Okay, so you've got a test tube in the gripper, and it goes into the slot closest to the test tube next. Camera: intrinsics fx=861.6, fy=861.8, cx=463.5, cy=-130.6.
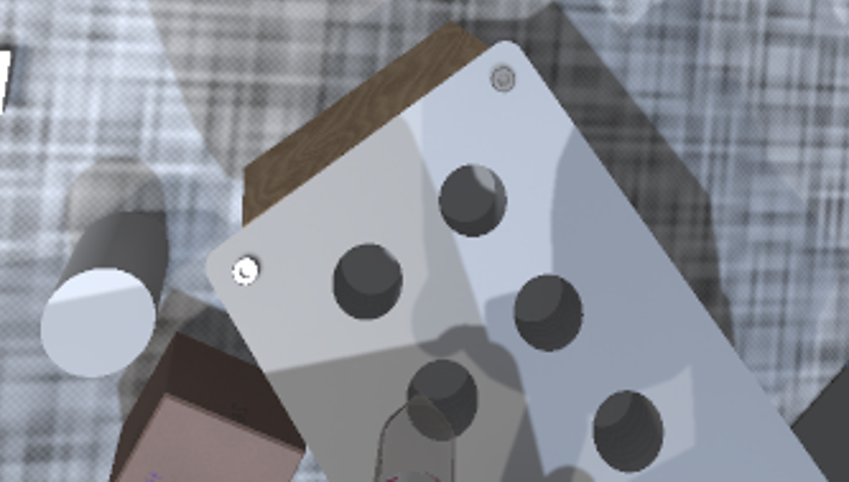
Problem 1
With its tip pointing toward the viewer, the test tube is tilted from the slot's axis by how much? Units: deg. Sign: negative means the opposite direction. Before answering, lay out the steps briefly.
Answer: If it were straight, the test tube would be seen about 16° from end-on
It's seen about 31° from end-on
Its back end leans 31 - 16 = 15° away from the viewer, so its tip points toward the viewer
Final answer: 15
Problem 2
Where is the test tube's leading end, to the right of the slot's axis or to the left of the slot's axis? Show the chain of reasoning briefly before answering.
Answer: Tip at (420, 402), slot at (442, 399)
Gap along the axis ≈ 10.7 mm
Pushed straight in, it lands at (419, 380)
Its miss has a component of 21.7 px to the left
Scale that way ≈ 6.57 px/mm
Offset = 21.7 / 6.57 = 3.3 mm
Final answer: left
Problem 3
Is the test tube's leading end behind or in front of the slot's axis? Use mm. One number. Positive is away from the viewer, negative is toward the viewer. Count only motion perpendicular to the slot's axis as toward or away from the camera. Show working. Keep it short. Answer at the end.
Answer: Tip at (420, 402), slot at (442, 399)
Gap along the axis ≈ 10.7 mm
Pushed straight in, it lands at (419, 380)
Its miss has a component of 22.4 px toward the viewer
Scale that way ≈ 7.33 px/mm
Offset = 22.4 / 7.33 = 3.1 mm
Final answer: -3.1
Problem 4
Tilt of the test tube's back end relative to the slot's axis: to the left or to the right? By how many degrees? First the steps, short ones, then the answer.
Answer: Tip at (420, 402)
10 mm back along its center line: (416, 448)
If it were straight, that would be at (420, 427)
The difference has a component of 5.7 px to the left
At about 7.74 px/mm, that's 5.7 / 7.74 = 0.7 mm
Its back end leans asin(0.7 / 10) = 4° that way, so its tip points to the right
Final answer: left, 4°
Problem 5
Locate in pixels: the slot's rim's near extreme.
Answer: (439, 359)
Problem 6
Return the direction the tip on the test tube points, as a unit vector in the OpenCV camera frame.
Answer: [-0.01, 0.02, 1.00]
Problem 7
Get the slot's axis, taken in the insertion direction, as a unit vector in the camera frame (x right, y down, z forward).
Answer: [-0.06, 0.27, 0.96]
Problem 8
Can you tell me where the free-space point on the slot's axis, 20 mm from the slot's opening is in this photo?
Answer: (448, 449)
